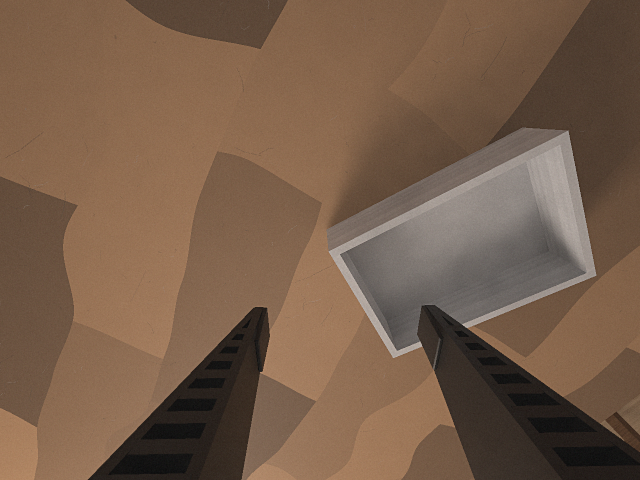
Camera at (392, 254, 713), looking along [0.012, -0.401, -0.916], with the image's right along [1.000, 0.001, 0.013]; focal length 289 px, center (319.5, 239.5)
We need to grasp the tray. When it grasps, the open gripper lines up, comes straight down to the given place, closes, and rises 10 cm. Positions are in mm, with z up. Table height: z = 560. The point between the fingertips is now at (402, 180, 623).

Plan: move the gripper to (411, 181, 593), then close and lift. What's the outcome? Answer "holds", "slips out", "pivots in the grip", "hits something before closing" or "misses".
misses
